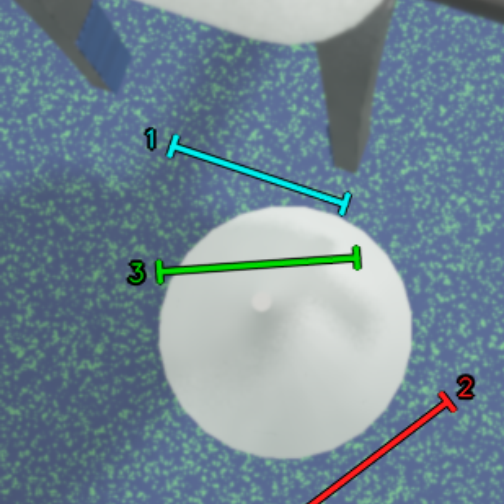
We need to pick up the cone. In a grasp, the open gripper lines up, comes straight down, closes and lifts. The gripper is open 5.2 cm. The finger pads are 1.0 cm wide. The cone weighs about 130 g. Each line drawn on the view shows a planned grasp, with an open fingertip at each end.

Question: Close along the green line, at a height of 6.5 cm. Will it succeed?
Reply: No
